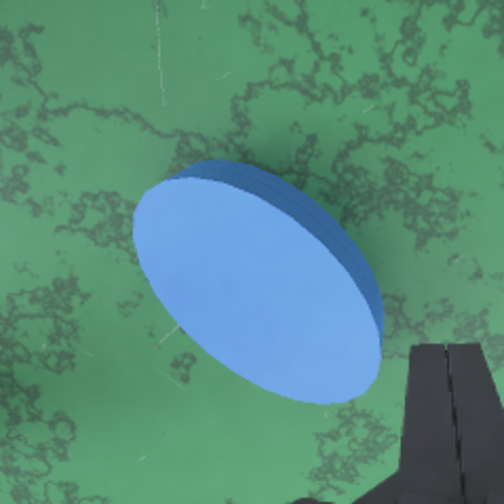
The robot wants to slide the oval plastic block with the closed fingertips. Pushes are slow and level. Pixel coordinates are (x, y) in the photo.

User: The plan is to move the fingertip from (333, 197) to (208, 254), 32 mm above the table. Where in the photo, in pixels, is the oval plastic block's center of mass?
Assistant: (271, 281)

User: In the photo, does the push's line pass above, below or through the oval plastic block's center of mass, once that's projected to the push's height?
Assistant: Above it

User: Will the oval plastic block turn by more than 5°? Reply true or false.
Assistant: true
